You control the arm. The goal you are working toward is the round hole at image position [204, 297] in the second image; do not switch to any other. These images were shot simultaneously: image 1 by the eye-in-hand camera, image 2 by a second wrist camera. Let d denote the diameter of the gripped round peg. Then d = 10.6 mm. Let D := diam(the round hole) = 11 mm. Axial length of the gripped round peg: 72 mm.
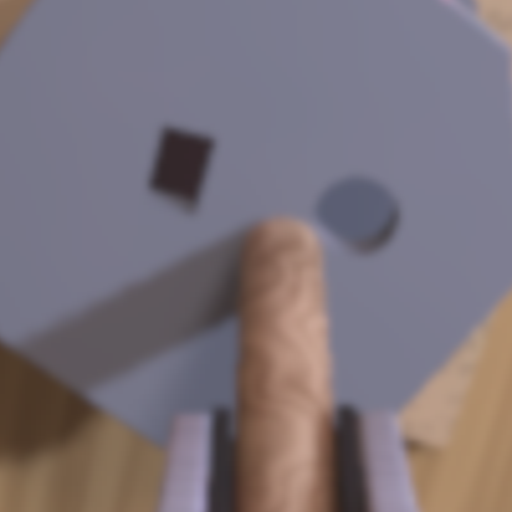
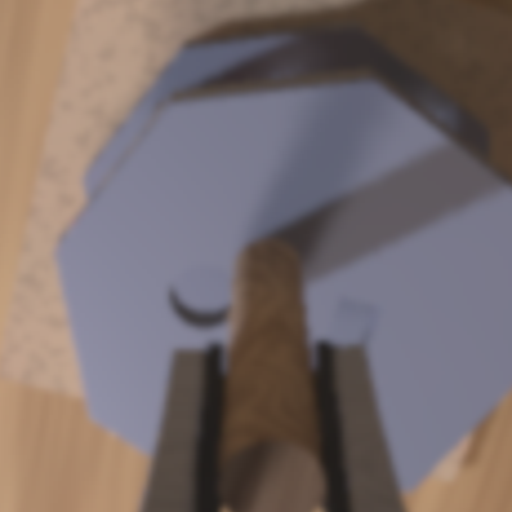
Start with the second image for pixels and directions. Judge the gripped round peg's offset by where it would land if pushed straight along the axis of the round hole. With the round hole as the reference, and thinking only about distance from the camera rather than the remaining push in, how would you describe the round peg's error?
Closer to the camera than the target

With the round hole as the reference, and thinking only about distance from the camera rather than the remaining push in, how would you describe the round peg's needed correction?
Further from the camera

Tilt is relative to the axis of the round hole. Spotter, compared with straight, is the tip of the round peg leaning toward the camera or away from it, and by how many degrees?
Away from the camera, 6.3°

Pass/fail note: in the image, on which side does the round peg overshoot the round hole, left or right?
Right

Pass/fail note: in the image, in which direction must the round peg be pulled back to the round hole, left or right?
Left

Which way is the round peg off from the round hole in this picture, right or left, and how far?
Right, 10 mm
